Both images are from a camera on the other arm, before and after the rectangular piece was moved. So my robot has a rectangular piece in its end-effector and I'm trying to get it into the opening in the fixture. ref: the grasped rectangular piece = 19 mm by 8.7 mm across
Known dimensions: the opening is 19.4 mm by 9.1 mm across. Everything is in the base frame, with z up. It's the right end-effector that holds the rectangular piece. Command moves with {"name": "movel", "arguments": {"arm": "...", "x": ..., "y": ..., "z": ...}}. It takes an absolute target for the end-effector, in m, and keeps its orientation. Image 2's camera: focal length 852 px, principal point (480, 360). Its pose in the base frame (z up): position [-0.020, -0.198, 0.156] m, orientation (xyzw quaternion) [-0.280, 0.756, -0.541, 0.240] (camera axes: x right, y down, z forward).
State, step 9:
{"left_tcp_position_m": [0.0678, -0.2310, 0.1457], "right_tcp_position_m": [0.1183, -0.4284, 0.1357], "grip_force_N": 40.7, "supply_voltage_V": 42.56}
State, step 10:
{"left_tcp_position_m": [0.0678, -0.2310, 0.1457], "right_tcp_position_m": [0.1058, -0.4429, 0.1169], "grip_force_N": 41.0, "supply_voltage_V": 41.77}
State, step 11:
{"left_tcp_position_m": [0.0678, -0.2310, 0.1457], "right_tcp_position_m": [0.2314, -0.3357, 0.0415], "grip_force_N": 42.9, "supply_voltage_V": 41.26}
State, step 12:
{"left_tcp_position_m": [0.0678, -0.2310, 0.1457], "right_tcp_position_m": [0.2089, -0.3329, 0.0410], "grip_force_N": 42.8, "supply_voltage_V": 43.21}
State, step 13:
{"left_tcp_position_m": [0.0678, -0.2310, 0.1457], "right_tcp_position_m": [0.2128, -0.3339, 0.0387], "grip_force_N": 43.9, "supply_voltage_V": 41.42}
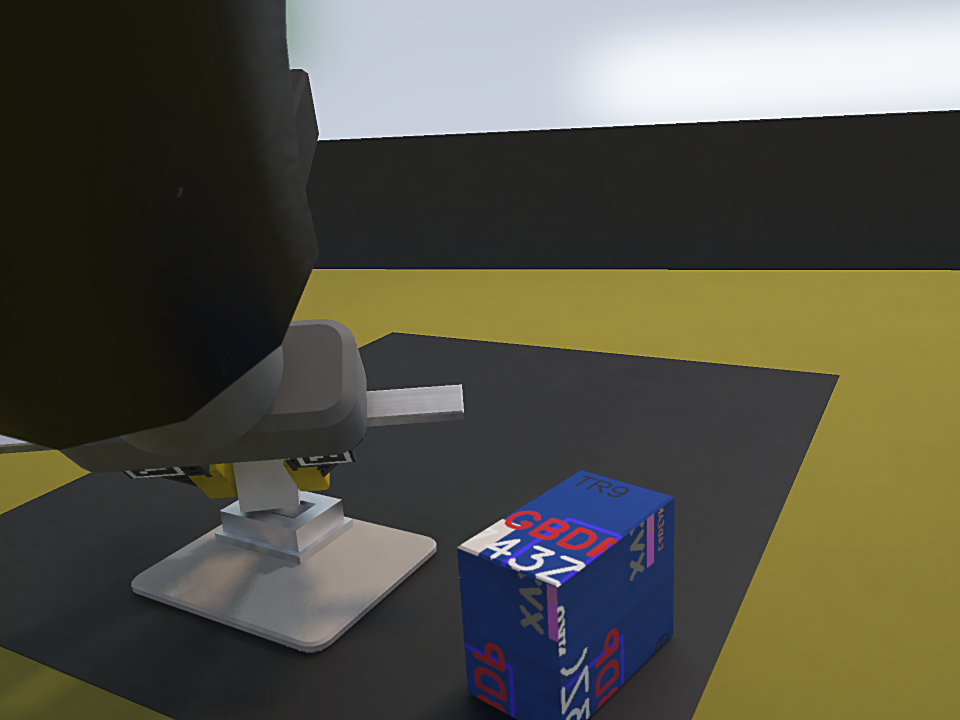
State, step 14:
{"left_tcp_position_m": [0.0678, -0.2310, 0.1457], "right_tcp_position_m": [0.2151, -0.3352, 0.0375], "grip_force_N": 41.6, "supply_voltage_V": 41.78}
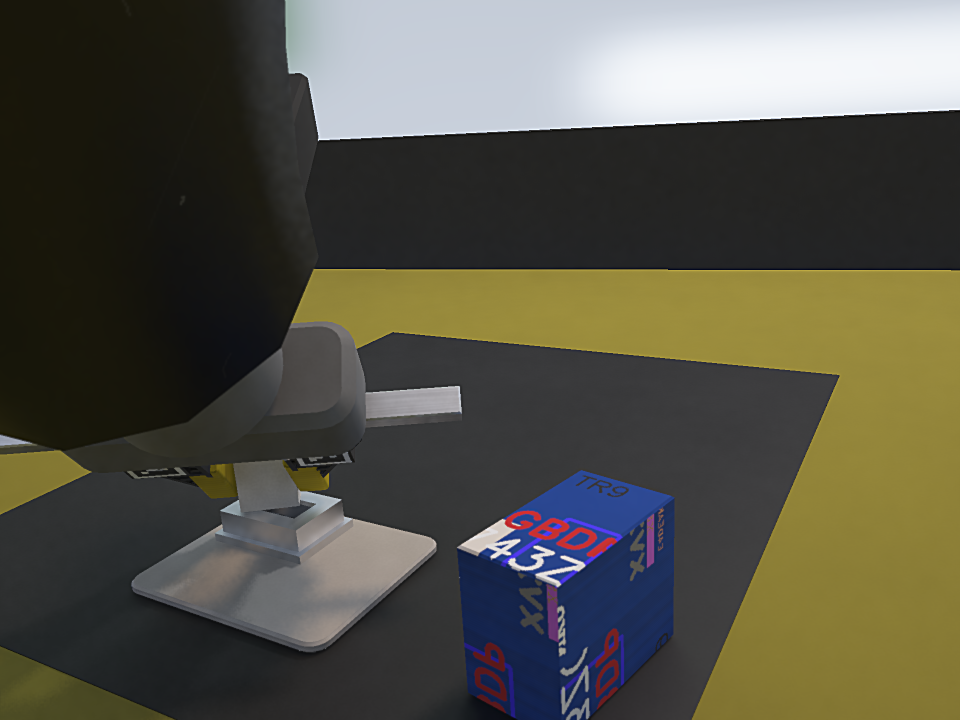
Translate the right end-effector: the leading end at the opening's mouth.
{"name": "movel", "arguments": {"arm": "right", "x": 0.2115, "y": -0.3366, "z": 0.0373}}
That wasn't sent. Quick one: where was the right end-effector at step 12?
[0.2089, -0.3329, 0.0410]
